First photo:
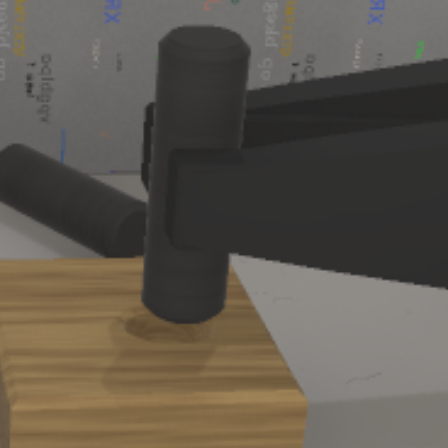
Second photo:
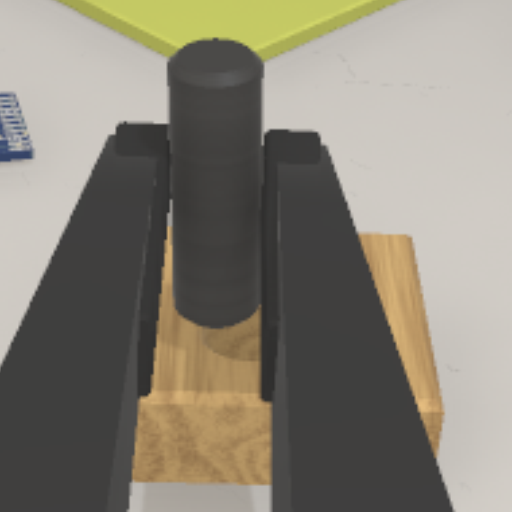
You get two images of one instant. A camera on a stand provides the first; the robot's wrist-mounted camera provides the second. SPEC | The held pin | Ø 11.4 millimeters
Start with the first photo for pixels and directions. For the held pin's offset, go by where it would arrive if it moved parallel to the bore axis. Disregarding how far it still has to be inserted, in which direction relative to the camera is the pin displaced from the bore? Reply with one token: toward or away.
toward
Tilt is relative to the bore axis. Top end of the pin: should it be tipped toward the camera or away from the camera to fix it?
away
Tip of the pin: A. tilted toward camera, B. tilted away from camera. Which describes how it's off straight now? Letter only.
B
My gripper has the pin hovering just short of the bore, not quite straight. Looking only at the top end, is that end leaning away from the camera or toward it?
Toward the camera.
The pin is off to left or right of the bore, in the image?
Right
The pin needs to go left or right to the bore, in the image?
Left
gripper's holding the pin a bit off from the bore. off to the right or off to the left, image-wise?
to the right
